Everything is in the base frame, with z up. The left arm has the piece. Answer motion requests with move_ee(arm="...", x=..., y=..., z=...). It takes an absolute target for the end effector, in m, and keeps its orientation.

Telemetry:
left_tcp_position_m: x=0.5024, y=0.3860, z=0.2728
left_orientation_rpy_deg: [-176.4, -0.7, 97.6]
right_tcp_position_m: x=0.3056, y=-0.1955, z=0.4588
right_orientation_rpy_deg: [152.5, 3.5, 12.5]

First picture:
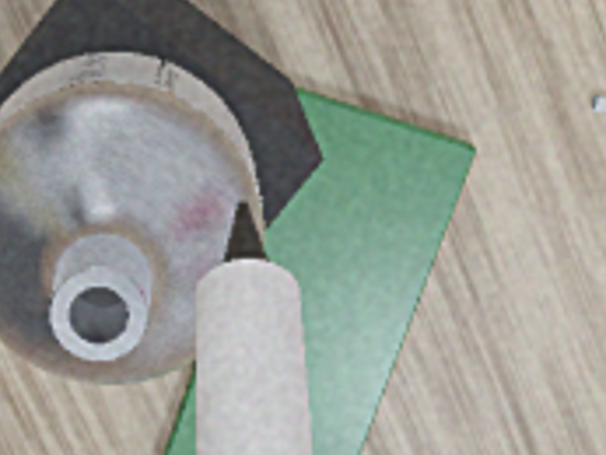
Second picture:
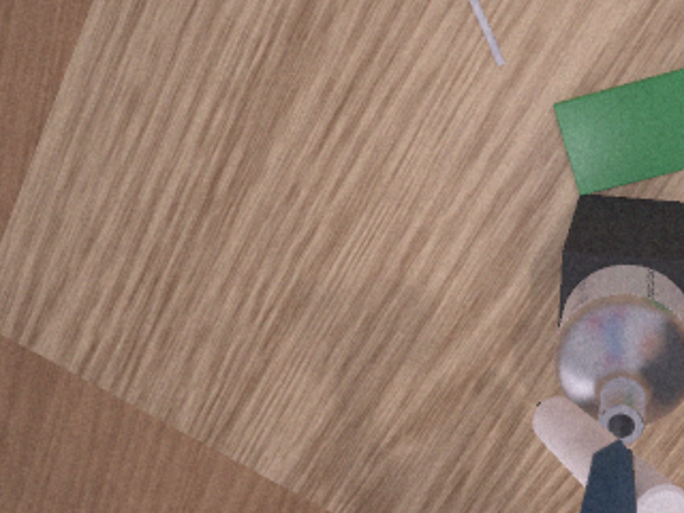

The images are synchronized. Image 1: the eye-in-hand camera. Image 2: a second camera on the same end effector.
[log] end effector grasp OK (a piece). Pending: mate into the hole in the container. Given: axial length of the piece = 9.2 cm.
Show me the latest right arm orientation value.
[152.5, 3.5, 12.5]
